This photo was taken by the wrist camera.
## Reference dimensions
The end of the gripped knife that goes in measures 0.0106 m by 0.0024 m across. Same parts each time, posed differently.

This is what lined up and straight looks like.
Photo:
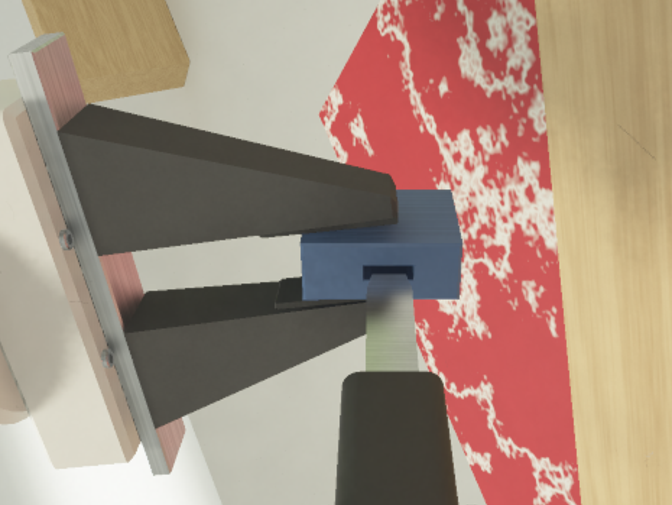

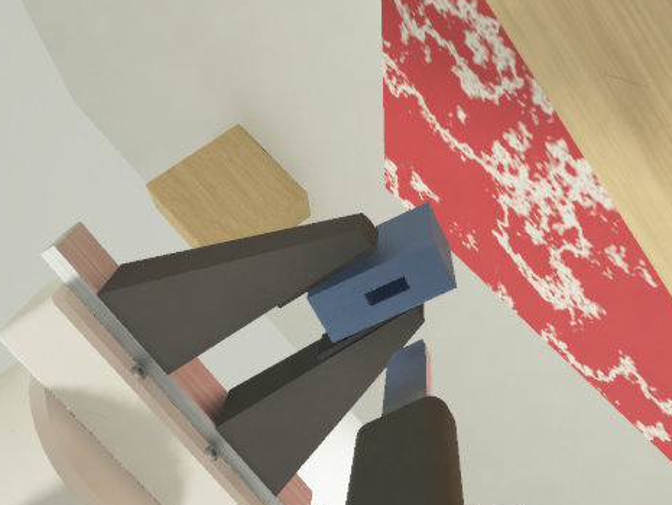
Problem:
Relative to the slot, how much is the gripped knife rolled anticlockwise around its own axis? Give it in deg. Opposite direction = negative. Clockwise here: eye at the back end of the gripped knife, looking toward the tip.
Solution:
1
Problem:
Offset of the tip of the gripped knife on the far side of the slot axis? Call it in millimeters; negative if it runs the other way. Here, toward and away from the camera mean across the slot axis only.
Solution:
4.1
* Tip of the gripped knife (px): (408, 347)

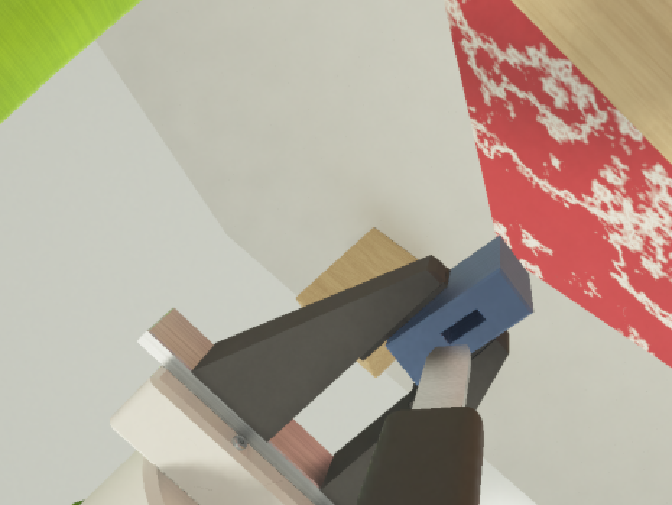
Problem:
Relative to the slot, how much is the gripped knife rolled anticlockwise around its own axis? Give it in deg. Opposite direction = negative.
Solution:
-30
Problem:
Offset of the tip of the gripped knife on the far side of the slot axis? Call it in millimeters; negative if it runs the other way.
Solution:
-1.4
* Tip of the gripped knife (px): (451, 347)

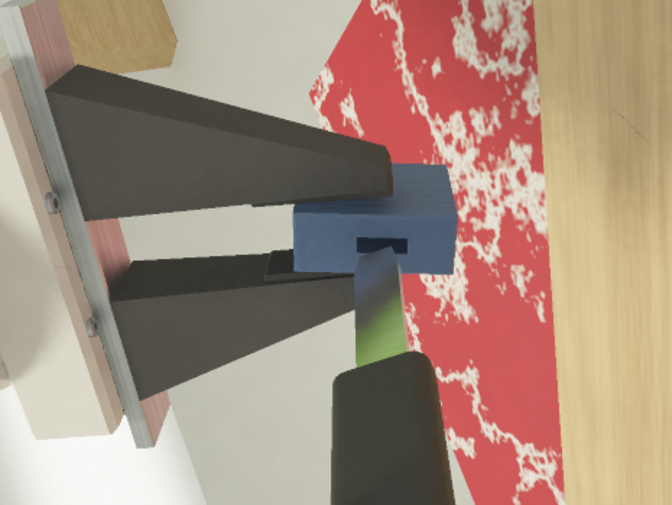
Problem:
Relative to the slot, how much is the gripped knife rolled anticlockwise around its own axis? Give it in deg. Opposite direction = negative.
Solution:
22
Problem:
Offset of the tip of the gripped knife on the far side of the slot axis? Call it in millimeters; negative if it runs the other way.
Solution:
0.8
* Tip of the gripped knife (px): (376, 253)

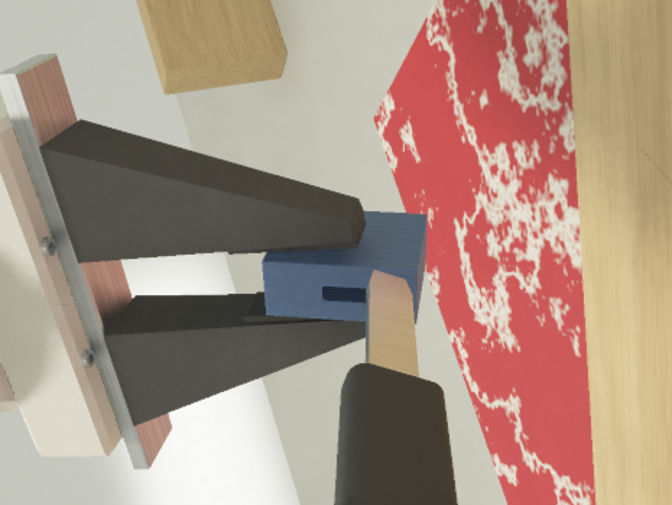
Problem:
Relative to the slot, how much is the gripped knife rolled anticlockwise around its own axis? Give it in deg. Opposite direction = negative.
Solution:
-19
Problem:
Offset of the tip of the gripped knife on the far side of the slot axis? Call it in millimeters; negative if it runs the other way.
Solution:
-10.2
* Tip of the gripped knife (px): (388, 276)
